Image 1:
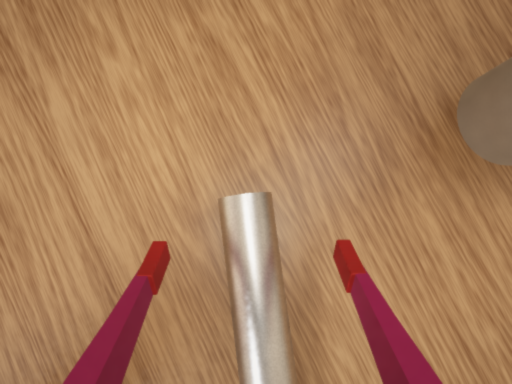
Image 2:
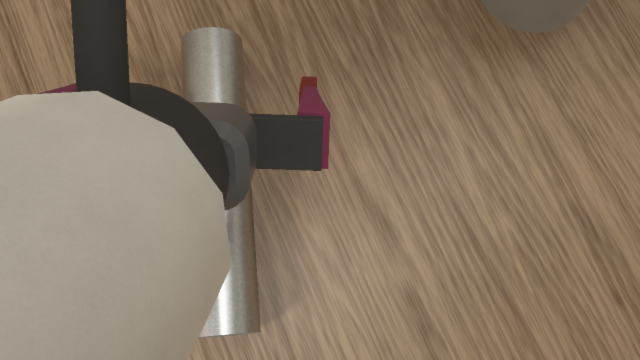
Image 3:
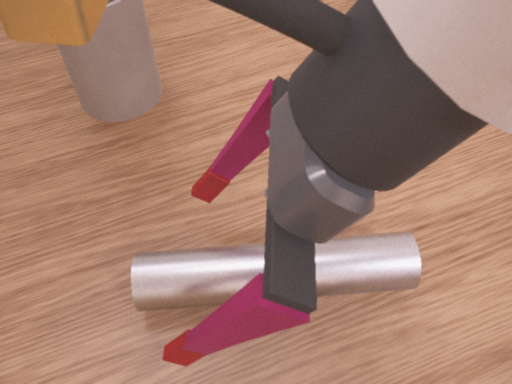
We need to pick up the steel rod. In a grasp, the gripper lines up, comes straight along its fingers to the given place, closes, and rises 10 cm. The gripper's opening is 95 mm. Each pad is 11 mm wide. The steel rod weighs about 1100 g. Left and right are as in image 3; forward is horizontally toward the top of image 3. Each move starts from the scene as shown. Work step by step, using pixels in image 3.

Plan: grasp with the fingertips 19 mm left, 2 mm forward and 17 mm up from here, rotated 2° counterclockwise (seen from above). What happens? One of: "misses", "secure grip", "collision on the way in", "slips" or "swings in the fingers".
Open fingertips: (136, 331) and (162, 181)
Their height above the table: 46 mm
Way in: clear.
Between the pads: nothing. They close 11 mm short of it.
Answer: misses

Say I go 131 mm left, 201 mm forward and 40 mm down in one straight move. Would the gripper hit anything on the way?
Path of the gripper's tip: (190, 265) to (69, 95)
Height above the table: 29 mm to -11 mm
After 36 mm, a finger hits the steel rod at (159, 303).
Answer: Yes

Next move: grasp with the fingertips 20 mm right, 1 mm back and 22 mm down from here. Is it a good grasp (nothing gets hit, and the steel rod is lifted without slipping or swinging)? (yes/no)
Open fingertips: (220, 364) and (234, 220)
Their height above the table: 8 mm
Way in: clear.
The fingers overlap it by 36 mm from their tips.
Width at the pads: 36 mm
Once gripped, the pads press on it about 10° from head-on.
Weight: about 1100 g
Center of mass: (275, 270)
That's more twist than the pads can resist.
Answer: no

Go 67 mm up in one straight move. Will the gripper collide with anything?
Path of the gripper's tip: (190, 265) to (169, 192)
Height above the table: 29 mm to 96 mm
Nothing is in the way.
Answer: No.

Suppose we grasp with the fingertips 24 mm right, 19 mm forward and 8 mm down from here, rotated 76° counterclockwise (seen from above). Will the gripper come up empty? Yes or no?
Open fingertips: (161, 227) and (310, 262)
Their height above the table: 22 mm
Way in: a finger hits the steel rod at (329, 238).
Answer: Yes

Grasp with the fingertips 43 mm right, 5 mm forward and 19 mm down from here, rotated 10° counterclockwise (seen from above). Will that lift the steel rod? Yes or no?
Open fingertips: (255, 211) and (278, 350)
Their height above the table: 10 mm
Way in: clear.
The fingers overlap it by 33 mm from their tips.
Width at the pads: 34 mm
Once gripped, the pads press on it head-on.
Weight: about 1100 g
Center of mass: (275, 270)
The pads can hold that.
Answer: Yes
